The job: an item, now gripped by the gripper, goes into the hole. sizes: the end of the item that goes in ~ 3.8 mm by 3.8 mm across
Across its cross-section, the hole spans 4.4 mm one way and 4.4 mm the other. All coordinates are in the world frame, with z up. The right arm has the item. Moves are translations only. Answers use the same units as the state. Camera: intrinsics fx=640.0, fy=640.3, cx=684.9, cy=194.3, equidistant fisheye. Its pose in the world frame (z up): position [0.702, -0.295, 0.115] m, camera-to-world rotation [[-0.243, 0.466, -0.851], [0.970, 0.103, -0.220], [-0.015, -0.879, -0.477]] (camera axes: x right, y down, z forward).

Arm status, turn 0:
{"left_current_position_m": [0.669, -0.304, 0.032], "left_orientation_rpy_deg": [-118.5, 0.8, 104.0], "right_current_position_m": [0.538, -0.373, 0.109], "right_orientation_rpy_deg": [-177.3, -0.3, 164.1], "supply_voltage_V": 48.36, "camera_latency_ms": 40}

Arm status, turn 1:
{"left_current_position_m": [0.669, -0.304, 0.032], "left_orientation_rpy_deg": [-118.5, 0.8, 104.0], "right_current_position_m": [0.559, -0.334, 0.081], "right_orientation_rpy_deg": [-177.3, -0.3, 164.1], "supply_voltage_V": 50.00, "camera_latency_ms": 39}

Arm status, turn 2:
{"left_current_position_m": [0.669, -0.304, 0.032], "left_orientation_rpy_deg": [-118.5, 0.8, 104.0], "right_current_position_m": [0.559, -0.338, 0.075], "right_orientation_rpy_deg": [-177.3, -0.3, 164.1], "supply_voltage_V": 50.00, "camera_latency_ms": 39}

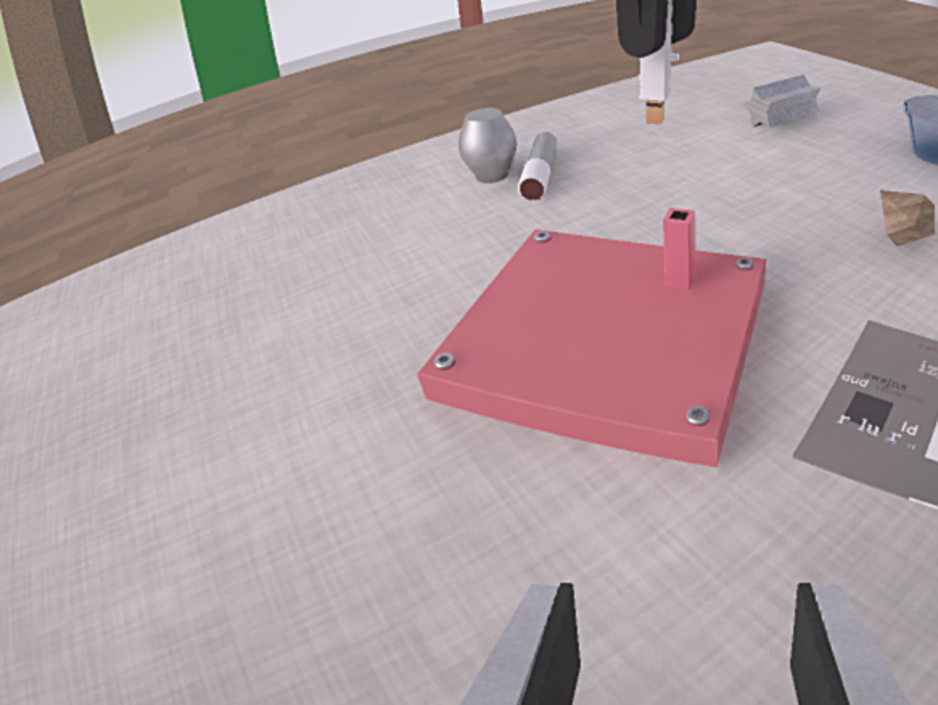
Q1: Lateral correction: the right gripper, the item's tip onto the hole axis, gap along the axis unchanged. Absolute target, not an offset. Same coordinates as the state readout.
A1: [0.563, -0.331, 0.075]
